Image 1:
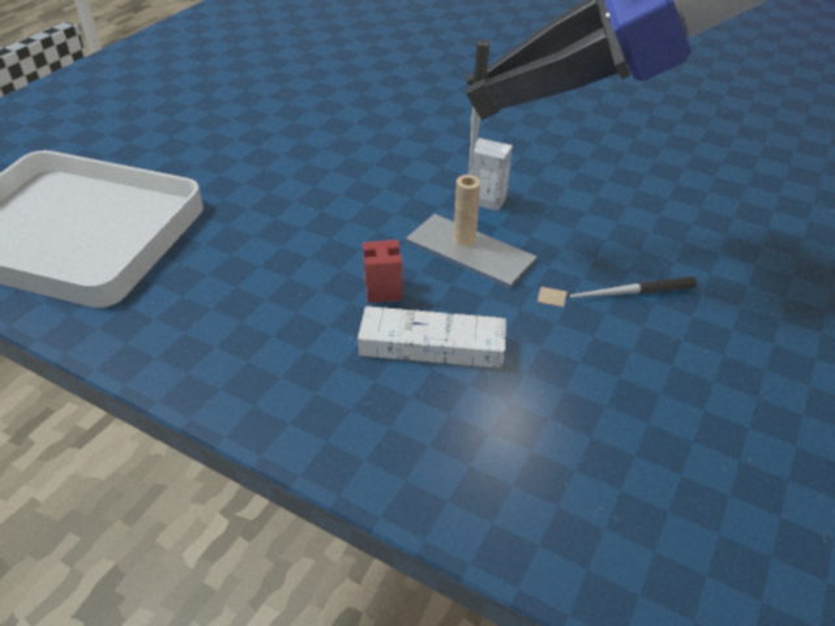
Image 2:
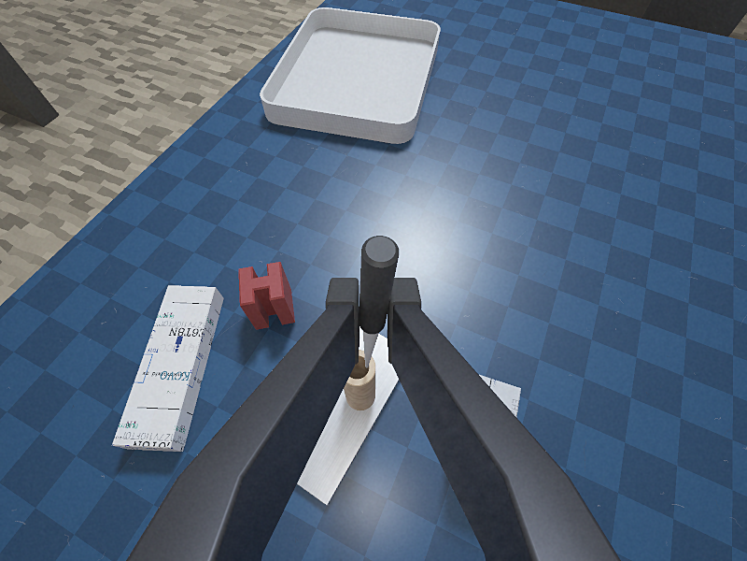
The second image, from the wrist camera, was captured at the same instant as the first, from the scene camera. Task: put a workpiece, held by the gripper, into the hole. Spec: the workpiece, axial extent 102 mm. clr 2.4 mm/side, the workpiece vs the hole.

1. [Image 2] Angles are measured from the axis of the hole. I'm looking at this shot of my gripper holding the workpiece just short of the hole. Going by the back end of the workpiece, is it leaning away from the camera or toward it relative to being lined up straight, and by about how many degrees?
Toward the camera, 2°
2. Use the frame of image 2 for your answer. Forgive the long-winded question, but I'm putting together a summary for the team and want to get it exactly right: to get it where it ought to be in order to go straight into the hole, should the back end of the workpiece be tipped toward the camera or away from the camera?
Away
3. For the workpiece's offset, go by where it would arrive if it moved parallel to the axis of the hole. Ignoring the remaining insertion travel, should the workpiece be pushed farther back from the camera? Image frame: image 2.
Yes.
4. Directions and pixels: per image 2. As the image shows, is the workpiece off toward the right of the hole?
Yes
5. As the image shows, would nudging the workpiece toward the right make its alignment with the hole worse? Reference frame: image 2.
Yes
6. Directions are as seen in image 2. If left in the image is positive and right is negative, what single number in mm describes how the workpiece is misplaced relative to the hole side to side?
-4.6 mm
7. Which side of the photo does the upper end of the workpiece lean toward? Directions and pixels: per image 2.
The right.
